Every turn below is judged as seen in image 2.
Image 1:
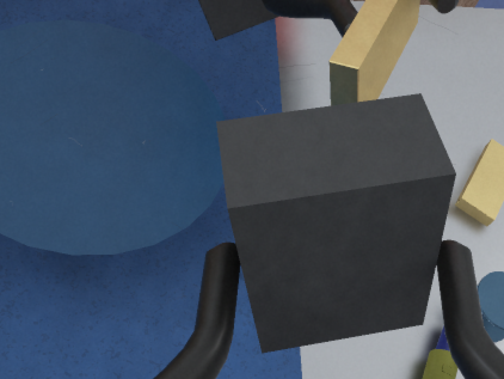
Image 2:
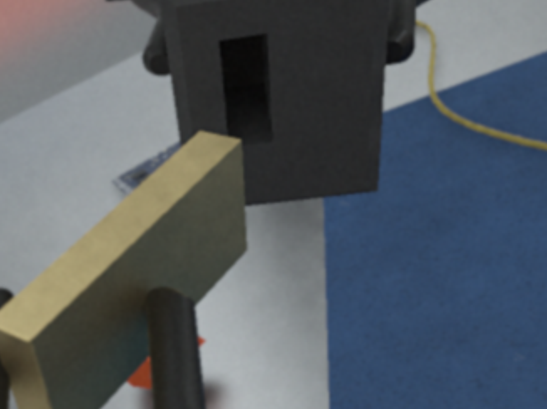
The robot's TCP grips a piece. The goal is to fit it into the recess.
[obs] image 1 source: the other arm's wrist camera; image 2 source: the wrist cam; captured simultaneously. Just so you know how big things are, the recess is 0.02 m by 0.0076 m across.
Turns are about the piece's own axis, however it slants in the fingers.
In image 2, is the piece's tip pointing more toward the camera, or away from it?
away
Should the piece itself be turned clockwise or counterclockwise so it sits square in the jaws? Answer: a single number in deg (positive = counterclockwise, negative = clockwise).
-13
